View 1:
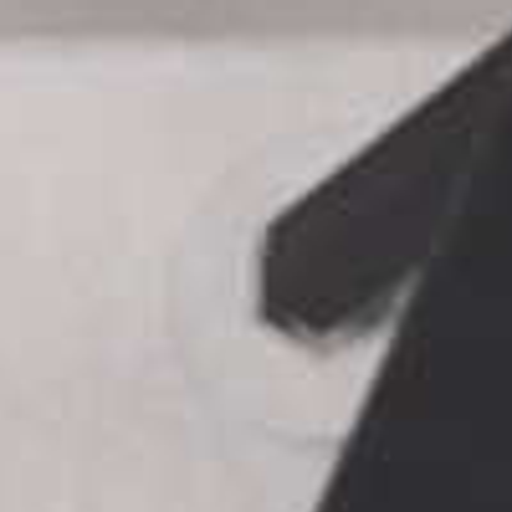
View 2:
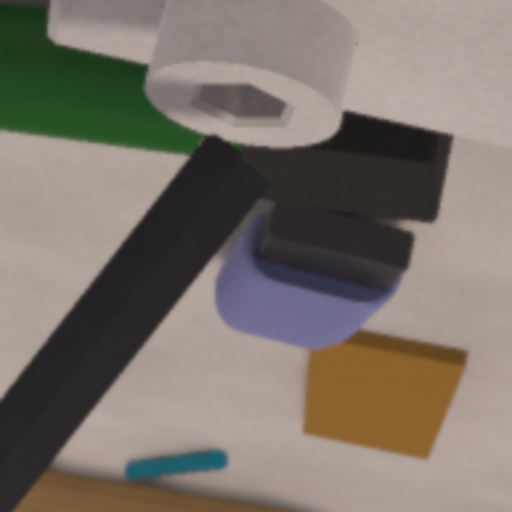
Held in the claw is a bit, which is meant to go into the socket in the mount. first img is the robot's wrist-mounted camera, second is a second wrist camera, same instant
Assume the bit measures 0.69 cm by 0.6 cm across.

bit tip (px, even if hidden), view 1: (317, 270)
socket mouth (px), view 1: (329, 276)
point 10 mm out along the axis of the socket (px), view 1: (343, 259)
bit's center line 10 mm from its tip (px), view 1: (420, 191)
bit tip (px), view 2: (241, 155)
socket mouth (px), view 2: (241, 106)
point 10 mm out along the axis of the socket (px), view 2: (213, 226)
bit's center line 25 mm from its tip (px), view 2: (39, 412)
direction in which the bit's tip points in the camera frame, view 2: [0.61, -0.79, -0.08]
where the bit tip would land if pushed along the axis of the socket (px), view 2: (251, 108)
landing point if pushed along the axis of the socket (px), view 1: (312, 276)
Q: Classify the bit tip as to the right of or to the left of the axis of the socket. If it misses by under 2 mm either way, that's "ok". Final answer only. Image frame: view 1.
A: ok
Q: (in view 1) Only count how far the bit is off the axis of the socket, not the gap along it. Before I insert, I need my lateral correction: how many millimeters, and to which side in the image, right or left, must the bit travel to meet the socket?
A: 0.8 mm, right
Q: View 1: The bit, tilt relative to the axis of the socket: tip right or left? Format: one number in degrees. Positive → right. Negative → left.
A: -23
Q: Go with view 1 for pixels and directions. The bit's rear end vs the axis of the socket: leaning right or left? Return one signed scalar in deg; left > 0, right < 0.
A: -23
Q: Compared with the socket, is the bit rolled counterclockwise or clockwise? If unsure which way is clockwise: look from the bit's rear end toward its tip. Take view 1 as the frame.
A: clockwise
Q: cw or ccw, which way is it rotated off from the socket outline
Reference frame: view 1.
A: cw
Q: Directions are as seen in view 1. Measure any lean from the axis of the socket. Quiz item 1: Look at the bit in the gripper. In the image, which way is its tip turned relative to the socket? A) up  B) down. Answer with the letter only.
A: B
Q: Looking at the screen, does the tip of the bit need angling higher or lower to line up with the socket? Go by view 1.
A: Higher
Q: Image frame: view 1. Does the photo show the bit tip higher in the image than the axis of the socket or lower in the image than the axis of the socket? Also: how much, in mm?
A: 0.0 mm
